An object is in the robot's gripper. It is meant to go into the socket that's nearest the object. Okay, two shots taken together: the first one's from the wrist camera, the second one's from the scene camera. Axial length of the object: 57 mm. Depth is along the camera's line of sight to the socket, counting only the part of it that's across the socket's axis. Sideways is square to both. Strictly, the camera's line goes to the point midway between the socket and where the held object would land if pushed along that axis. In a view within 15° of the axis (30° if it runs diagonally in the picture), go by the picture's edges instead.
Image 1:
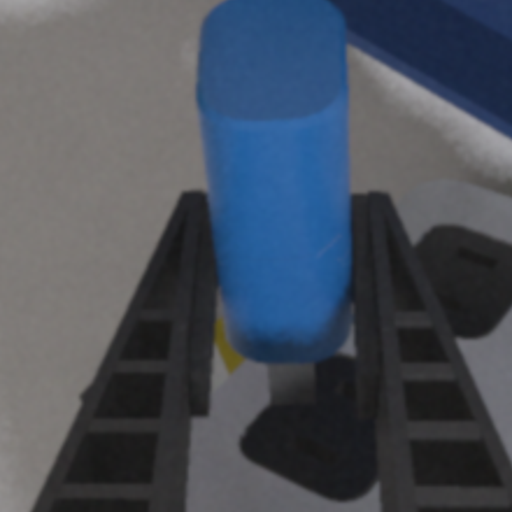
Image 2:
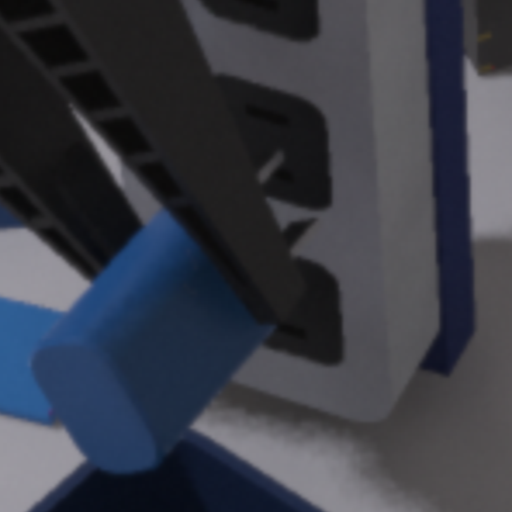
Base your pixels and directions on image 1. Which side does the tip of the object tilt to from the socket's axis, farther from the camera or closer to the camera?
farther

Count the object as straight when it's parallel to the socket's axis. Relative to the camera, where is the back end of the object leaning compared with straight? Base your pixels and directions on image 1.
Toward the camera

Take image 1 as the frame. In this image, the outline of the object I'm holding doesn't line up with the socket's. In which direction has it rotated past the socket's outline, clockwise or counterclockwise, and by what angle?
Counterclockwise, 33.0°.

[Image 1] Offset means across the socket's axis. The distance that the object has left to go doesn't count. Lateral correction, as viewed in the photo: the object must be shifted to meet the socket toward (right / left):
Right

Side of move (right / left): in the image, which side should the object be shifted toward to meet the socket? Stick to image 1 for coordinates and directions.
Right

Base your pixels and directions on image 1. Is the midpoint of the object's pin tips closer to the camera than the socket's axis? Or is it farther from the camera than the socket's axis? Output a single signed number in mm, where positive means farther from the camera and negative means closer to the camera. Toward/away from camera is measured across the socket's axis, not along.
3

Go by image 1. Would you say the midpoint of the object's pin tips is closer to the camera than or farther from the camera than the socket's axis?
farther

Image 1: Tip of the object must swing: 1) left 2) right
1
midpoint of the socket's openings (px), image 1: (337, 421)
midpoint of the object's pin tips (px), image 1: (293, 365)
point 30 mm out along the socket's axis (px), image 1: (339, 260)
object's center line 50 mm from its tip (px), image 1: (274, 97)
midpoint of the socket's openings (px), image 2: (269, 143)
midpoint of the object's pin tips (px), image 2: (288, 188)
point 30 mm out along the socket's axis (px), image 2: (181, 276)
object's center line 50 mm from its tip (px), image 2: (117, 381)
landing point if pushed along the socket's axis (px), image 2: (310, 154)
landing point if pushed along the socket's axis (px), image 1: (293, 404)

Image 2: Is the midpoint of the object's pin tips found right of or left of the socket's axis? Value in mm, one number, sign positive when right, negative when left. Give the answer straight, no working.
6

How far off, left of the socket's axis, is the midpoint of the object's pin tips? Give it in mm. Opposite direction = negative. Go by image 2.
-6
